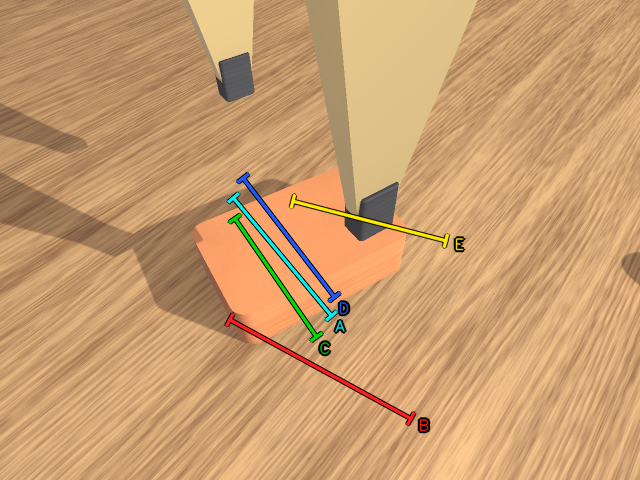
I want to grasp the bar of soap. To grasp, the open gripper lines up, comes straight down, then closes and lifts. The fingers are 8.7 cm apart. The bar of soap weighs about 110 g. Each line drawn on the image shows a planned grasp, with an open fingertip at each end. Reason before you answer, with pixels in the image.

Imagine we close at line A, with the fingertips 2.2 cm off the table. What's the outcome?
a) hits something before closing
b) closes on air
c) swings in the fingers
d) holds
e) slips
Open fingertips: [233, 197] and [331, 315]
Way in: clear.
The fingers overlap it by 0.4 cm from their tips.
Width at the pads: 5.9 cm
Once gripped, the pads press on it head-on.
Weight: about 110 g
Center of mass: [300, 248], 1.4 cm horizontally from the middle of where it's gripped
The pads can hold that.
Answer: d
